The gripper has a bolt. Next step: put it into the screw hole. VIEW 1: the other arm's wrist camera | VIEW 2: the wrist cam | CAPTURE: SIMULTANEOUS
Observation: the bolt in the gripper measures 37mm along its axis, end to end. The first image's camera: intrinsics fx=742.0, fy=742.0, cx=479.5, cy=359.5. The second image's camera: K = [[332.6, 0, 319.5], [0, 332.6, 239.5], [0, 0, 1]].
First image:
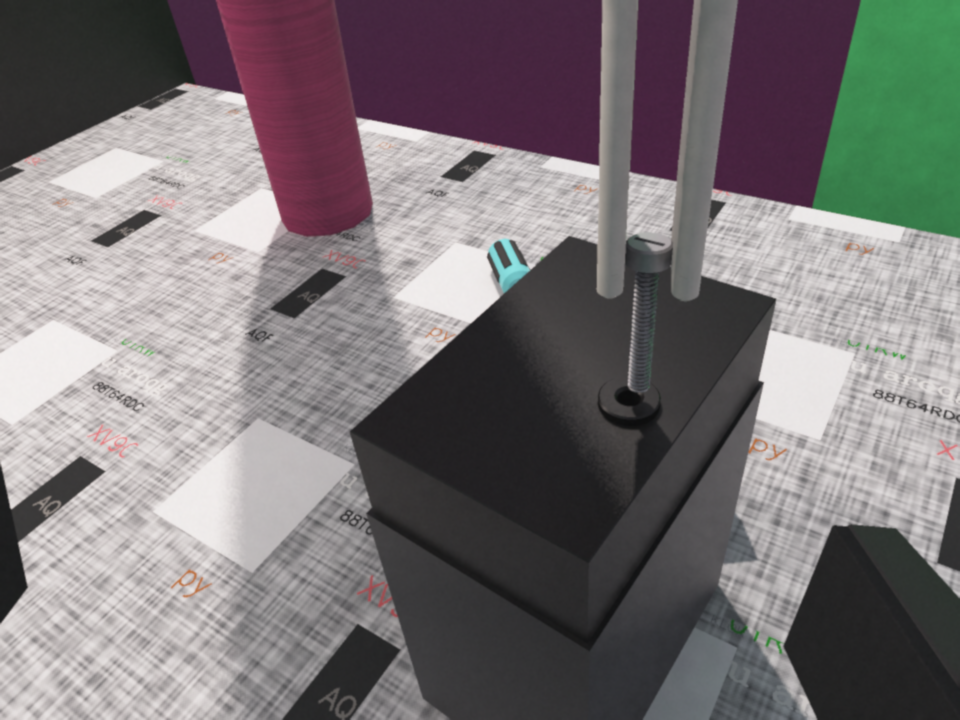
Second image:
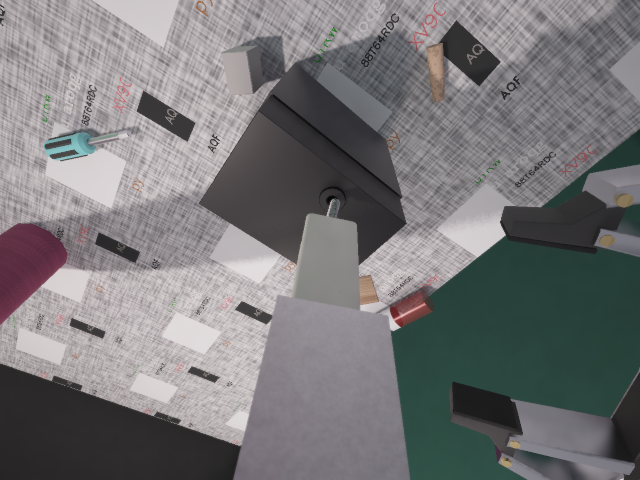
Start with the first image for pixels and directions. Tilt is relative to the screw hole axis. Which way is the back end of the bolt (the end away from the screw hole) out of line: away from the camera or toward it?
Away from the camera
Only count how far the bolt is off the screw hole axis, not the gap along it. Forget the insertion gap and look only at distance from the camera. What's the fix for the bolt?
Move it away from the camera.
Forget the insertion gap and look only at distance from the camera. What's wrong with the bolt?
Too close to the camera.
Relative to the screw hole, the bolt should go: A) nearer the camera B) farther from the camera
B
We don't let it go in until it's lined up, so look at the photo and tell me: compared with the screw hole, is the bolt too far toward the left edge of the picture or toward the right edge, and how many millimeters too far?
Toward the right edge, 2.0 mm
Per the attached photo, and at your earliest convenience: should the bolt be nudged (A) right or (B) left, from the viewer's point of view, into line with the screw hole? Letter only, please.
B
